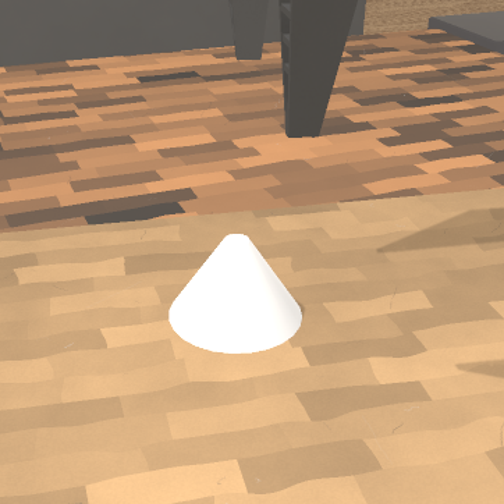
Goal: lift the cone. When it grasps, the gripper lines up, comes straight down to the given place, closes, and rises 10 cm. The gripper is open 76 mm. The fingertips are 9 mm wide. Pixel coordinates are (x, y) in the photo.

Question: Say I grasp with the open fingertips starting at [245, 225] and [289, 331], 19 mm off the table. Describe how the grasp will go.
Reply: It slips out of the fingers as they lift.
